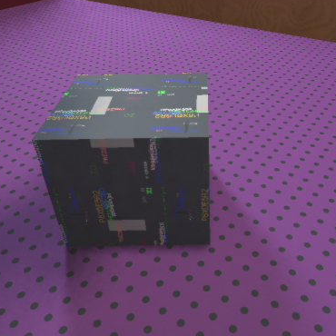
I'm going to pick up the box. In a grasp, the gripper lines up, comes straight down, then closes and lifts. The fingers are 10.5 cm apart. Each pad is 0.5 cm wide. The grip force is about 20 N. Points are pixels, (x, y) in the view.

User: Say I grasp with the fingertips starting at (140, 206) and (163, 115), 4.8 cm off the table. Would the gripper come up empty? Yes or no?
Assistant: No
